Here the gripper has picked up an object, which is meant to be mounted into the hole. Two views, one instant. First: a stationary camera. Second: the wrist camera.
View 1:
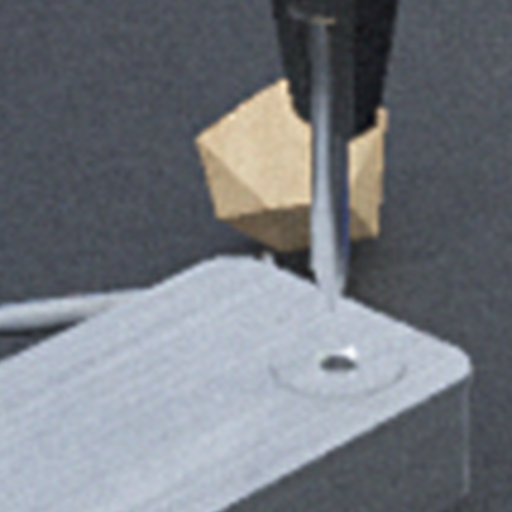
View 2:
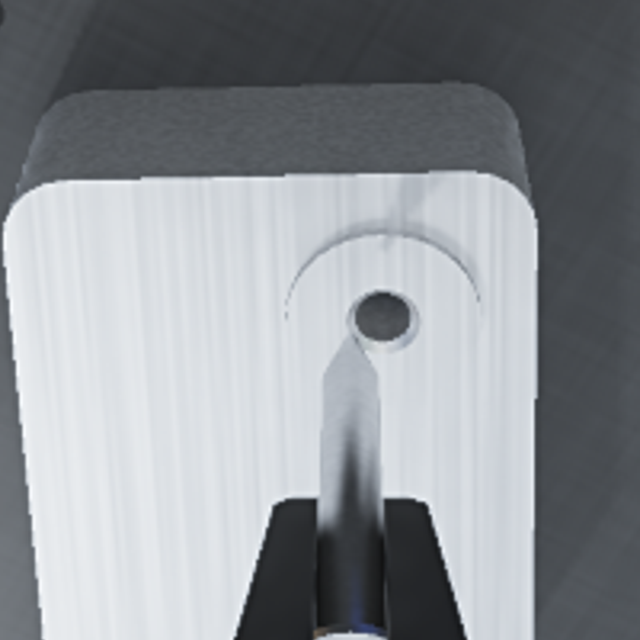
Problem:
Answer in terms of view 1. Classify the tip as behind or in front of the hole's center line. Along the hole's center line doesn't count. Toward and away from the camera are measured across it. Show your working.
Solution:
View 1: tip at (331, 312), hole at (338, 359)
View 2: tip at (350, 336), hole at (383, 322)
Let g be the gap along the axis, d the offset away from view 1's camera, and s the offset to the right in view 1
s ≈ -0.8 mm
In view 1 it looks 6.9 mm out along the axis: 0.87 g + 0.5 d = 6.9
In view 2 it looks 1.3 mm out along the axis: 0.51 g - 0.62 d - 0.59 s = 1.3
Solving: g = 5.9 mm, d = 3.5 mm
=> Behind
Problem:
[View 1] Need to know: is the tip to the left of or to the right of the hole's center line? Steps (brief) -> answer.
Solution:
Tip at (331, 312), hole at (338, 359)
Gap along the axis ≈ 5.9 mm
Pushed straight in, it lands at (332, 347)
Its miss has a component of 5.9 px to the left
Scale that way ≈ 6.99 px/mm
Offset = 5.9 / 6.99 = 0.8 mm
=> Left
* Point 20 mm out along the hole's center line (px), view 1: (336, 237)
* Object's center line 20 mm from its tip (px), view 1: (330, 188)
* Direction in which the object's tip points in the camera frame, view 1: [0.03, 0.87, 0.50]
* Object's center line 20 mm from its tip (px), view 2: (350, 459)
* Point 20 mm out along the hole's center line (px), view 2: (386, 439)
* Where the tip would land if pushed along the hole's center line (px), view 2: (350, 304)
